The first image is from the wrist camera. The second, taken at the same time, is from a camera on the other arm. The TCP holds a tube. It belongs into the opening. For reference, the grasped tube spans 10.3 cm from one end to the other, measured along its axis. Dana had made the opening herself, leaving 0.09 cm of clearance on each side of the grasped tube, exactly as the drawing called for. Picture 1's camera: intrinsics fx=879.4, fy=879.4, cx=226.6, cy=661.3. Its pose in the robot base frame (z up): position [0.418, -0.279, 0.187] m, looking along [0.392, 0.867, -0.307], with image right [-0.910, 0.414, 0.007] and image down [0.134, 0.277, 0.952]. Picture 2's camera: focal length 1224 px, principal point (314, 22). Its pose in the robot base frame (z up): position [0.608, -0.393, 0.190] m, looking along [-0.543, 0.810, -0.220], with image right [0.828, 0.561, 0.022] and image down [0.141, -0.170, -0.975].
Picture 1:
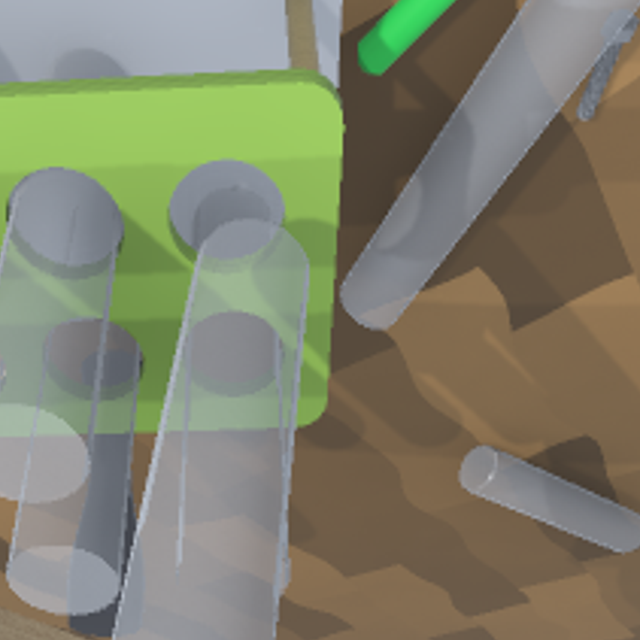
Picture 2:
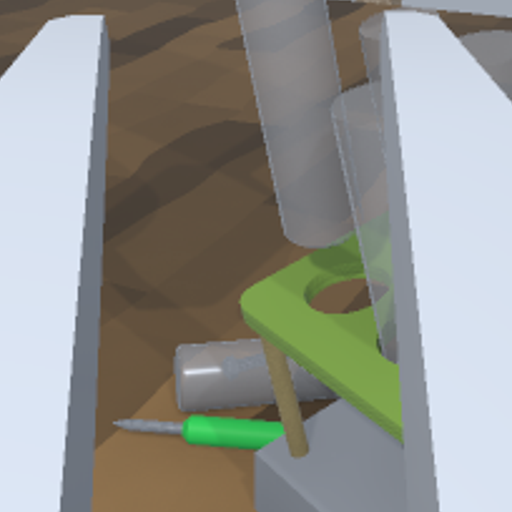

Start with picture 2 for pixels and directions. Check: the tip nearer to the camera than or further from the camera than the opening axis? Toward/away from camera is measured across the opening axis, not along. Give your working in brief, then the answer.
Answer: Picture 2: tip at (323, 225), opening at (347, 287)
Picture 1: tip at (252, 271), opening at (226, 219)
Let g be the gap along the axis, d the offset away from picture 2's camera, and s the offset to the right in picture 2
s ≈ -2.1 mm
In picture 2 it looks 14.8 mm out along the axis: 0.84 g + 0.55 d = 14.8
In picture 1 it looks 4.3 mm across the axis (right is positive): 0.9 d - 0.43 s = 4.3
Solving: g = 15.1 mm, d = 3.8 mm
Answer: further
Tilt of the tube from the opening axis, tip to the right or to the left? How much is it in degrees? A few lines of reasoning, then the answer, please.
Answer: Tip at (323, 225)
50 mm back along its center line: (287, 36)
If it were straight, that would be at (279, 29)
The difference has a component of 6.6 px to the right
At about 4.64 px/mm, that's 6.6 / 4.64 = 1.4 mm
Its tail end leans asin(1.4 / 50) = 2° that way, so its tip points to the left
Answer: left, 2°
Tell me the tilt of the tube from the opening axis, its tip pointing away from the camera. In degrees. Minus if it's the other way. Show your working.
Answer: If it were straight, the tube would be seen about 60° from end-on
It's seen about 54° from end-on
Its tail end leans 60 - 54 = 6° nearer to the camera, so its tip points further from the camera
Answer: 6
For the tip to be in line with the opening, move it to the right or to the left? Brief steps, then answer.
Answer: Tip at (323, 225), opening at (347, 287)
Gap along the axis ≈ 15.2 mm
Pushed straight in, it lands at (336, 280)
Its miss has a component of 9.0 px to the left
Scale that way ≈ 4.26 px/mm
Offset = 9.0 / 4.26 = 2.1 mm
Answer: right
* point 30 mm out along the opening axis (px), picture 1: (225, 329)
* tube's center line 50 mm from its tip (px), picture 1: (218, 488)
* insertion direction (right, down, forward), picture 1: [0.00, -0.84, 0.55]
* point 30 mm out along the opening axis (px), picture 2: (322, 175)
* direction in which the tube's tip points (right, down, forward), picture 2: [0.16, 0.88, 0.45]
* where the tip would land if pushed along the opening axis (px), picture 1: (251, 218)
